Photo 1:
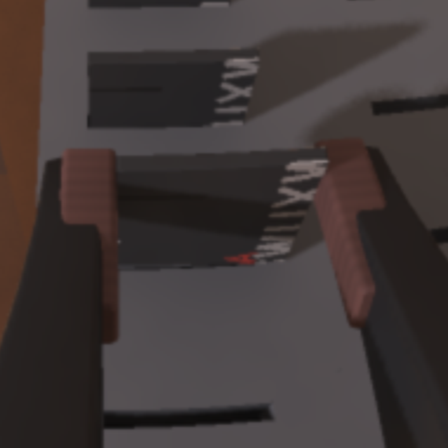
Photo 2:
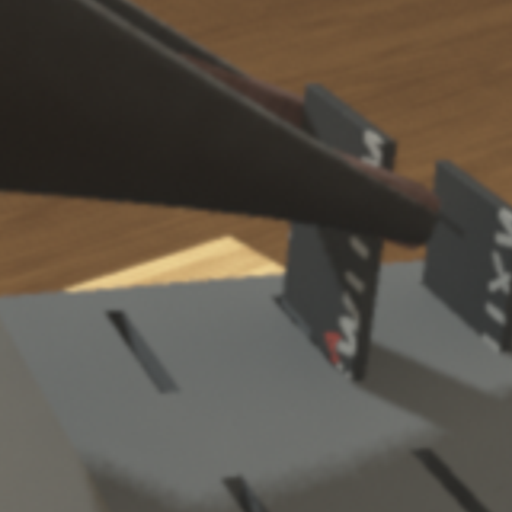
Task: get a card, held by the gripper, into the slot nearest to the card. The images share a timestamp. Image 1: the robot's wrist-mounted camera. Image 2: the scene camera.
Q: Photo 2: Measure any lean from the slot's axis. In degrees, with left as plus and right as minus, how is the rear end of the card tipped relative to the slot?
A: -2°

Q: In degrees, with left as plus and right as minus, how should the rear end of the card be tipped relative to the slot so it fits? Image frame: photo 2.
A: +2°

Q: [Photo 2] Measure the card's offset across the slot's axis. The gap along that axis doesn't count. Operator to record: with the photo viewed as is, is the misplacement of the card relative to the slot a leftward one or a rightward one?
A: Rightward

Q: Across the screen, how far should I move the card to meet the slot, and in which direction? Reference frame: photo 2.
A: 1 mm to the left

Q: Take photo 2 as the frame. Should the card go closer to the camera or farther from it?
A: Farther

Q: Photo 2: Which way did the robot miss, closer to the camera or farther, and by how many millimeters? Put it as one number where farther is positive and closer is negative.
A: -3 mm
